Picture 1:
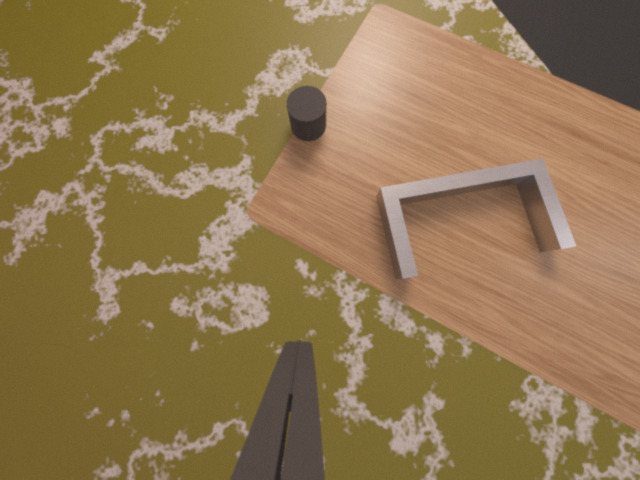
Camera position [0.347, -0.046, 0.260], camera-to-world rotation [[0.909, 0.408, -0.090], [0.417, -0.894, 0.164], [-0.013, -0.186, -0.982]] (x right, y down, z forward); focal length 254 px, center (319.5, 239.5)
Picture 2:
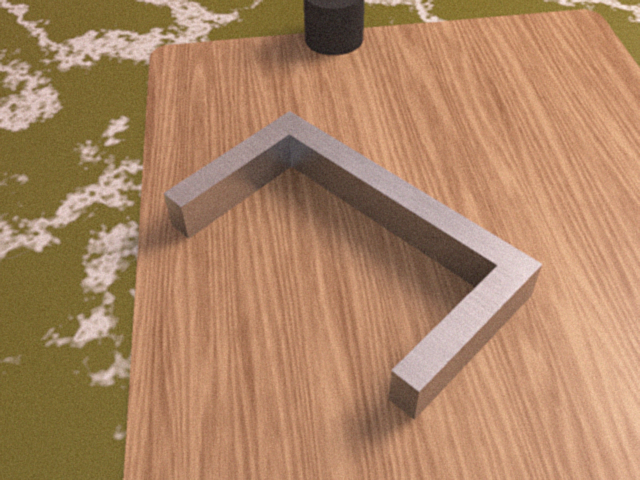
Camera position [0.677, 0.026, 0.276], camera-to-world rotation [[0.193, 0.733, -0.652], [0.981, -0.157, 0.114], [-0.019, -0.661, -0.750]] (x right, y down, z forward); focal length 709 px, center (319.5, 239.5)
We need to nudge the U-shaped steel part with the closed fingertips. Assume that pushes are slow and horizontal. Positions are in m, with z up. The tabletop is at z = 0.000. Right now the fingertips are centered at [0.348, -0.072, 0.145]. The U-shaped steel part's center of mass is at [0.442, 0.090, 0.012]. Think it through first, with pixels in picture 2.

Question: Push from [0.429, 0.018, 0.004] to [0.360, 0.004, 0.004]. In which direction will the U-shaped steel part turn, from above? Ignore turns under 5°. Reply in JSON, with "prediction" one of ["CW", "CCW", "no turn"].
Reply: Center of mass: [364, 225]
Path: [222, 238] to [184, 155]
Looking along the push, its line passes 0.068 m left of the center of mass.
Pushing on the left turns it clockwise.
Answer: {"prediction": "CW"}
